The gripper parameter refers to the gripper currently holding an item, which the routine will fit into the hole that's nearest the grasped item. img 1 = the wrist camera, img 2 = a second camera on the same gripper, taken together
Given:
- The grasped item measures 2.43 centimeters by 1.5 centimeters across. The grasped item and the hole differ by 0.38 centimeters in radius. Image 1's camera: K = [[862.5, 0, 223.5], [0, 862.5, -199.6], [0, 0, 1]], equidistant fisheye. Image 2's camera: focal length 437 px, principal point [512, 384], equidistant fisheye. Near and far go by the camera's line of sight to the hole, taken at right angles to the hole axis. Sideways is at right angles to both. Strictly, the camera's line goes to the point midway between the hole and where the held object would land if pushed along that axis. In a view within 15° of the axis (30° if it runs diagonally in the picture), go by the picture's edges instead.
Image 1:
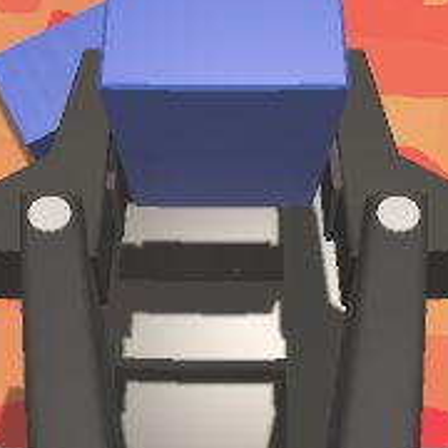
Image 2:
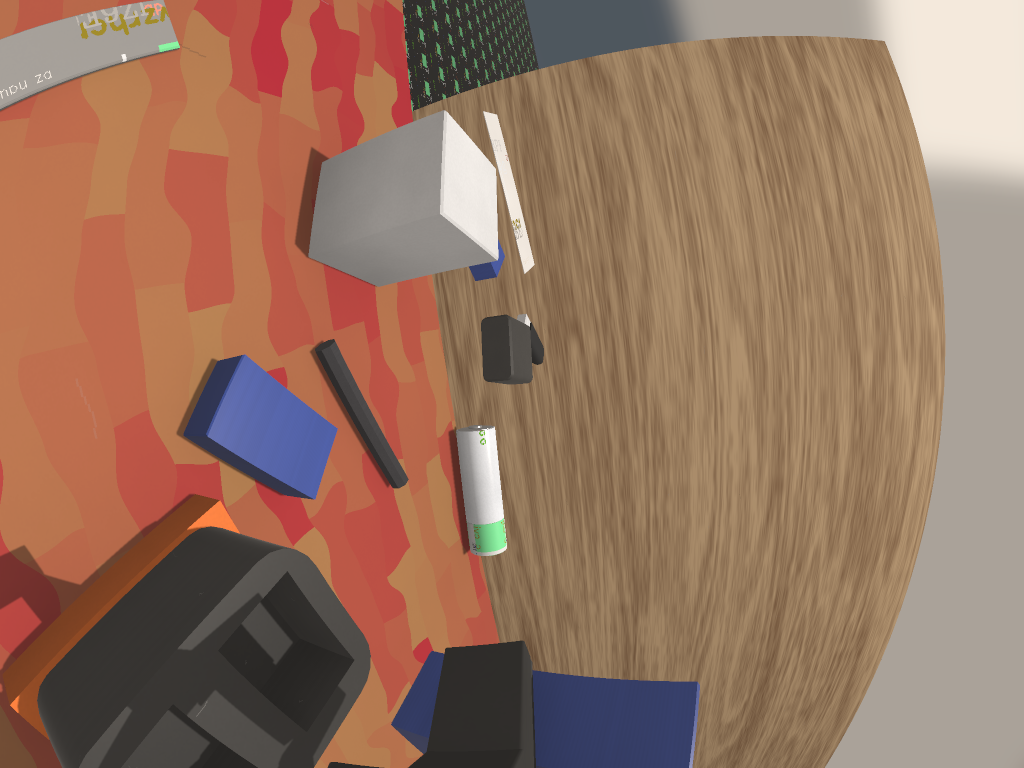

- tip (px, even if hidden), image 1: [224, 159]
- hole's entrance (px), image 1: [199, 220]
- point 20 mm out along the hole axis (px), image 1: [195, 187]
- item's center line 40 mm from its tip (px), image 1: [224, 31]
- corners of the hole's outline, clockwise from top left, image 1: [112, 160], [288, 161], [292, 280], [105, 278]
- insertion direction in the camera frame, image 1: [0.00, 0.68, 0.73]
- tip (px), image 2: [436, 717]
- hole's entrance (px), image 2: [295, 658]
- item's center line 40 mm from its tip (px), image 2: [674, 754]
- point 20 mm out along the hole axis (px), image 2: [367, 688]
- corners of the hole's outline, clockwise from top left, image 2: [287, 570], [354, 660], [306, 732], [218, 650]
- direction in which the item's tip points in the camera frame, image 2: [-0.93, 0.07, 0.37]
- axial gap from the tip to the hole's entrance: 32.8 mm
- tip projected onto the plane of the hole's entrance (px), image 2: [306, 668]
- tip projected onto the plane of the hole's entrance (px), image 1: [224, 218]
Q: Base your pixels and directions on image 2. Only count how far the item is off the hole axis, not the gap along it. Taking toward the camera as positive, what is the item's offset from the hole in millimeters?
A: -4.3 mm
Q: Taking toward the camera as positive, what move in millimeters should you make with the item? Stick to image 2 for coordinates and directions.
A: 4.3 mm
